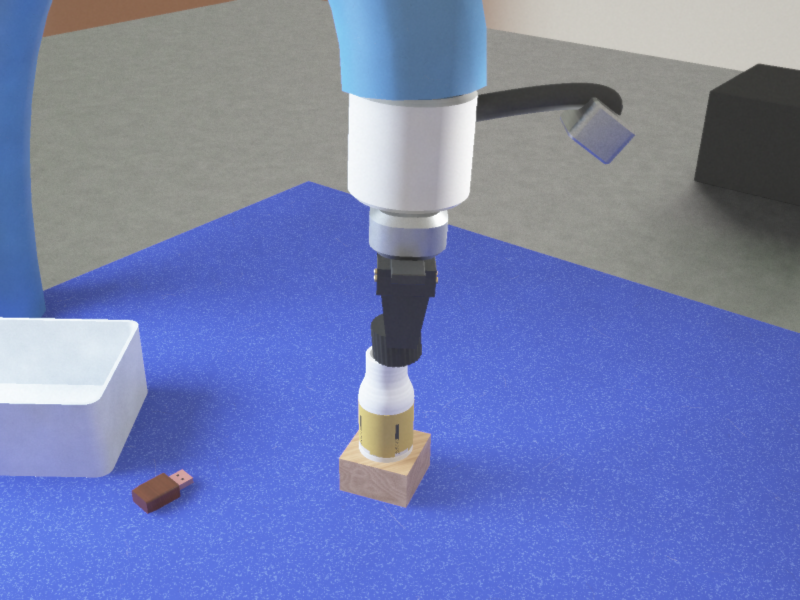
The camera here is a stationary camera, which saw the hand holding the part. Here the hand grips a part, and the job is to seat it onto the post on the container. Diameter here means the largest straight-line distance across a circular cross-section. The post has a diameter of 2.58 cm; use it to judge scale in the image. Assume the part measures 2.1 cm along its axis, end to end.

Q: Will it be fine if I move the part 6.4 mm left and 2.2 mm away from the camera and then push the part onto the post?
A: Not yet. Swing the part's rear end 4° right and 2° away from the camera, pivoting on its lower end. Then make that move, and push it straight on.

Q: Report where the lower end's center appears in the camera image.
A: (397, 353)

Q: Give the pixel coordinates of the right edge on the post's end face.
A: (407, 353)

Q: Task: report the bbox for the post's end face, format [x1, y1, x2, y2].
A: [366, 342, 407, 363]

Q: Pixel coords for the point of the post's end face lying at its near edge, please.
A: (386, 363)

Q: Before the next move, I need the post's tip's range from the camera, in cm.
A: 55.9 cm

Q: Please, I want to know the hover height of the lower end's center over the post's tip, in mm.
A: 1.3 mm

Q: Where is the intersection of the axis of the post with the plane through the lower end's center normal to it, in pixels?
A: (386, 351)

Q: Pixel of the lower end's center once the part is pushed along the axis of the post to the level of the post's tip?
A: (397, 355)
